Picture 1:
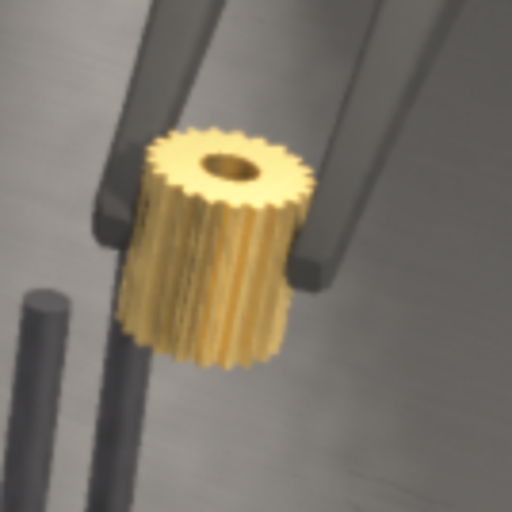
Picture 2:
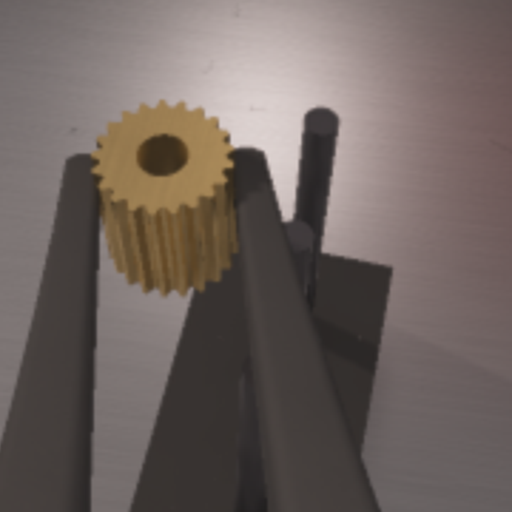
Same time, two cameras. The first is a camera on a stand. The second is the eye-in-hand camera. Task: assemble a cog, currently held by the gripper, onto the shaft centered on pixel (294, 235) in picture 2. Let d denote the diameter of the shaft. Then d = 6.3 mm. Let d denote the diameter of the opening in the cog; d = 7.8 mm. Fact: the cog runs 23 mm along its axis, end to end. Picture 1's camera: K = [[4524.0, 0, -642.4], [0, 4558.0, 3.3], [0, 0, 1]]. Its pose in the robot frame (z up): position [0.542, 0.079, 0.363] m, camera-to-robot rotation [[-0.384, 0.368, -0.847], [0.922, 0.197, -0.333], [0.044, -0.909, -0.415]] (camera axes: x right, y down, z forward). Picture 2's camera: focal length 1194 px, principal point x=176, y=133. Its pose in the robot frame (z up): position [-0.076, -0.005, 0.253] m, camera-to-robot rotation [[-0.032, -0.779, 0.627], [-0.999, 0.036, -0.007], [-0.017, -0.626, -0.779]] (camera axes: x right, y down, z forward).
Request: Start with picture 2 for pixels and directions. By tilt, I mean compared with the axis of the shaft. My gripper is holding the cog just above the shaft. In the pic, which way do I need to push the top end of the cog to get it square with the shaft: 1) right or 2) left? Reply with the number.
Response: 1
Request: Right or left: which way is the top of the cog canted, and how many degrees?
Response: Left, 3 degrees
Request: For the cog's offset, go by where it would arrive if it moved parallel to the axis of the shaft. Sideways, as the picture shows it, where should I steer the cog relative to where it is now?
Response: Further right
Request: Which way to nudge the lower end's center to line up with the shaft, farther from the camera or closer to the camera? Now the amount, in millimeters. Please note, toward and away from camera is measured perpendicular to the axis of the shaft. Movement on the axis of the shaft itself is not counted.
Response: 2.5 mm farther
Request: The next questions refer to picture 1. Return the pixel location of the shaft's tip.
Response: x=47, y=300
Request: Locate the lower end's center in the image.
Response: x=198, y=326
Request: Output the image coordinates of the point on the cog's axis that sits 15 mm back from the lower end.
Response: x=219, y=222
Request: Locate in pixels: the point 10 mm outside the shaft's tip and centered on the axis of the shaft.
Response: x=55, y=230
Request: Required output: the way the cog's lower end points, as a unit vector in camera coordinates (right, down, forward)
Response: [-0.09, 0.90, 0.43]
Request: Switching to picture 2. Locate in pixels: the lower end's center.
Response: x=173, y=241
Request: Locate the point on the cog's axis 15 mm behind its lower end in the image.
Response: x=166, y=186
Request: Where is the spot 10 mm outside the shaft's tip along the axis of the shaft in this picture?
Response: x=298, y=199
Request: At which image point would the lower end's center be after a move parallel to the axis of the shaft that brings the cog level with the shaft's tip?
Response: x=173, y=243
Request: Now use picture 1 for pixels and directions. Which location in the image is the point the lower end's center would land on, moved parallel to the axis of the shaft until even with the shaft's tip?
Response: x=198, y=331
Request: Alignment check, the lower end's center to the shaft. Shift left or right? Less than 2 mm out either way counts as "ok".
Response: left
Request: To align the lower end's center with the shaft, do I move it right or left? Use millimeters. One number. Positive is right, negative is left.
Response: -19.3
